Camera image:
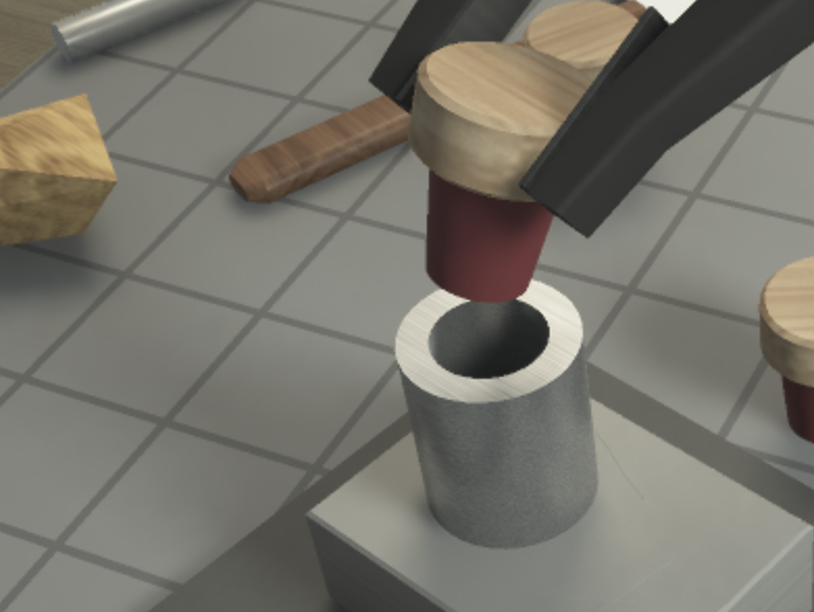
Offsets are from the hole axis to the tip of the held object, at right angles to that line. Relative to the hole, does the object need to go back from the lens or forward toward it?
Back from the lens, 4.6 mm.
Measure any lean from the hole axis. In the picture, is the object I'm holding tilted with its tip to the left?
Yes
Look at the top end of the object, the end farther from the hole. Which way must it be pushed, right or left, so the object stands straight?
Left
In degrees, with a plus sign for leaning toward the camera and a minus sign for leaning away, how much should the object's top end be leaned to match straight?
+6.7°
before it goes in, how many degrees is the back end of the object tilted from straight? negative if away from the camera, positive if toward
-6.7°
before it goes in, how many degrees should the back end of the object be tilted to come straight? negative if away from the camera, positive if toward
+6.7°
